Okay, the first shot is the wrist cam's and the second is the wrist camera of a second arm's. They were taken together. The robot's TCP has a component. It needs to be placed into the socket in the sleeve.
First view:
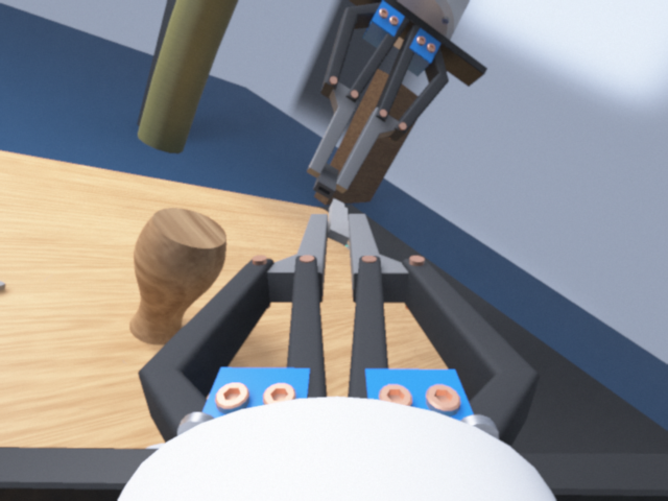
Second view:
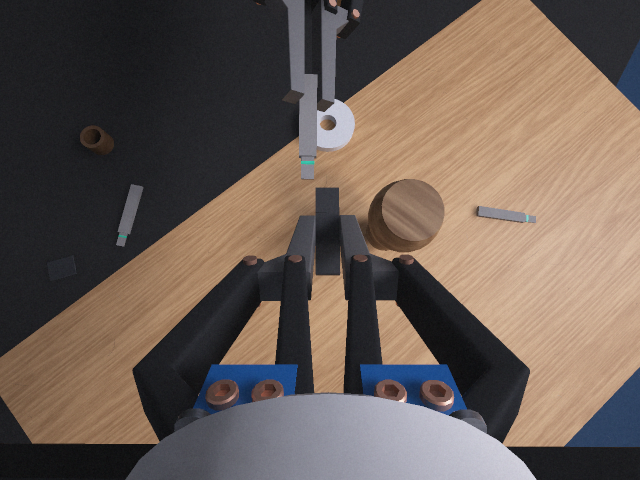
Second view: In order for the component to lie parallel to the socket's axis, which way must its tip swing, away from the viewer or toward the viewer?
toward
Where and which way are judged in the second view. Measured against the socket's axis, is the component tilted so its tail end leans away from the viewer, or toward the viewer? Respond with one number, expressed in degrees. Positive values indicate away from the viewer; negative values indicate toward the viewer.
-6
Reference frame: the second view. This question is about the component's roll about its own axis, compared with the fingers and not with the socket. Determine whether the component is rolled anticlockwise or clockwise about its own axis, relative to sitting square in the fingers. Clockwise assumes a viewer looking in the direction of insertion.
clockwise
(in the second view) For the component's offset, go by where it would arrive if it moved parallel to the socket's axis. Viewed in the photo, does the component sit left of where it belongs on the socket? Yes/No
Yes
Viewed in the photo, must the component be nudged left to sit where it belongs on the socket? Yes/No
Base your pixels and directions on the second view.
No
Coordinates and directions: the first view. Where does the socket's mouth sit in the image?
(324, 190)
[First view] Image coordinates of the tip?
(338, 202)
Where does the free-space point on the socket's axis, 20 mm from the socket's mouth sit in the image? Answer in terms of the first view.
(320, 203)
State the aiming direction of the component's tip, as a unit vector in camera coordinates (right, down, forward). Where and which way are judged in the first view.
[0.02, -0.40, 0.92]
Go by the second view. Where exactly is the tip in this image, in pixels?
(307, 179)
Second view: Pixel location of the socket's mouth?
(327, 189)
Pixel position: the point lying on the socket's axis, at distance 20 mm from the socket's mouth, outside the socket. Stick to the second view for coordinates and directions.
(327, 152)
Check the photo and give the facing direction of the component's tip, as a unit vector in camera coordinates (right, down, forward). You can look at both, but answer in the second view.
[0.00, 0.99, -0.12]
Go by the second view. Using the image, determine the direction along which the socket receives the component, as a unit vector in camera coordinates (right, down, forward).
[0.00, 0.97, -0.22]
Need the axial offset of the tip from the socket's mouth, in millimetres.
5.6
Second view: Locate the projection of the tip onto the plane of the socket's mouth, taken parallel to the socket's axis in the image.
(307, 189)
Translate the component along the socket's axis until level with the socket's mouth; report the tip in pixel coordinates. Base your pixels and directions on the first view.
(339, 198)
